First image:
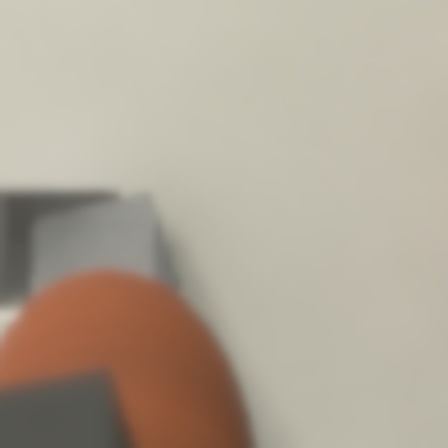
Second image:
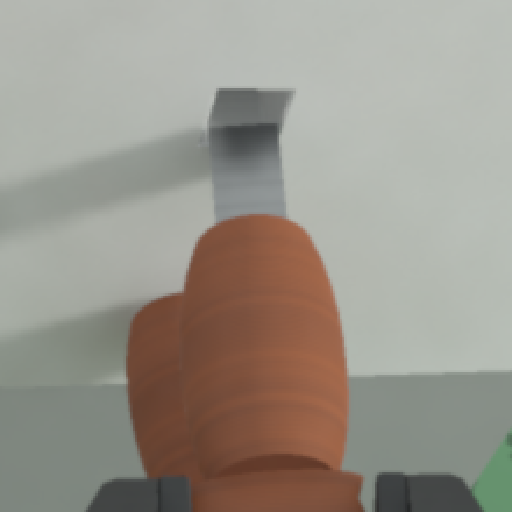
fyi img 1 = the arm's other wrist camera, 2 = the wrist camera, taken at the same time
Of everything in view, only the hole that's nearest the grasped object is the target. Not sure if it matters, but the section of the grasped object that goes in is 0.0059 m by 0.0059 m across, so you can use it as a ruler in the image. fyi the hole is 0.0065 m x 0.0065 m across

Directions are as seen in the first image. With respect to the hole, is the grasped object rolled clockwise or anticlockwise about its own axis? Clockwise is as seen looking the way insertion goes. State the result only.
anticlockwise

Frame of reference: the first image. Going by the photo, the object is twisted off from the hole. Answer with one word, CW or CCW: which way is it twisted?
CCW

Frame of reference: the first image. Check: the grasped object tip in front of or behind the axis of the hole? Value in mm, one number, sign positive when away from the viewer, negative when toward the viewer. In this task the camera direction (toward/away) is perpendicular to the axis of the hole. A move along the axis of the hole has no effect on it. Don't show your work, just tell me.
-0.7

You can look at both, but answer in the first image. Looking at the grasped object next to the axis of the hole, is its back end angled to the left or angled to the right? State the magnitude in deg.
right, 3.6°

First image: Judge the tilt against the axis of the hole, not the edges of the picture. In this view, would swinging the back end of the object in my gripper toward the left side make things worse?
No

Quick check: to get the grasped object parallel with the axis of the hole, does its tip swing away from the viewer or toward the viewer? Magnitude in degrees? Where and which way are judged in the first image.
away, 6.8°

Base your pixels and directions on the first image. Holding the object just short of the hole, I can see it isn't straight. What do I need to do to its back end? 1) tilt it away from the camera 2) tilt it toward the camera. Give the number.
2
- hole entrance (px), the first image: (54, 254)
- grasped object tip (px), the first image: (109, 253)
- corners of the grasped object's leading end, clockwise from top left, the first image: (35, 216), (150, 187), (182, 289), (69, 317)
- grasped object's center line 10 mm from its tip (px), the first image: (109, 352)
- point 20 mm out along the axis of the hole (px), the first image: (26, 412)
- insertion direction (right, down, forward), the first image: [-0.05, -0.42, 0.91]
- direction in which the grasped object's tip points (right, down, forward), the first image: [-0.09, -0.53, 0.84]
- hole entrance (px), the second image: (246, 118)
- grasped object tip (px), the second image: (243, 146)
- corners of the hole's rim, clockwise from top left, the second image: (218, 90), (292, 92), (273, 145), (201, 144)
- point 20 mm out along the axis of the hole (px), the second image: (297, 308)
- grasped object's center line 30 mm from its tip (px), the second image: (270, 449)
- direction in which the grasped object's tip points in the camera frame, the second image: [-0.08, -0.87, 0.48]
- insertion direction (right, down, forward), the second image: [-0.21, -0.85, 0.48]
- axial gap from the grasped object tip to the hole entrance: 0.6 mm
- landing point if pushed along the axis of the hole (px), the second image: (242, 141)
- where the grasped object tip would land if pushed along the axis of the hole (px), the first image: (110, 249)
